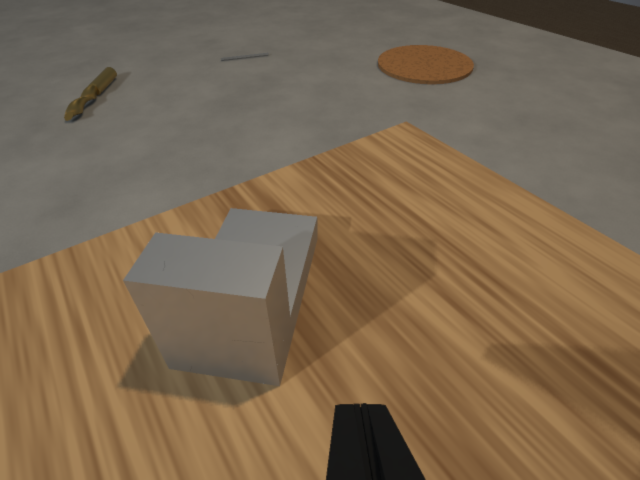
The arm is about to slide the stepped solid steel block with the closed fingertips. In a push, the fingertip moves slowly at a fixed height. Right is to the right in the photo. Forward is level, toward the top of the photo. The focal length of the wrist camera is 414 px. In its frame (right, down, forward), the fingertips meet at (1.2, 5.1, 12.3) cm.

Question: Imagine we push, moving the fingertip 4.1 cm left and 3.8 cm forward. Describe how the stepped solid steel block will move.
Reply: It slides along with almost no turn.

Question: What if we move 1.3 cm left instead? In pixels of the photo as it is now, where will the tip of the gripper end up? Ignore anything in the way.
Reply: (316, 410)

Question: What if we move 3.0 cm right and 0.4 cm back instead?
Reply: (463, 423)

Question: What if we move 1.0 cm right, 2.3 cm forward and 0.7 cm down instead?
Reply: (383, 354)

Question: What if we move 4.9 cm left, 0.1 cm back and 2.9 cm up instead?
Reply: (168, 364)
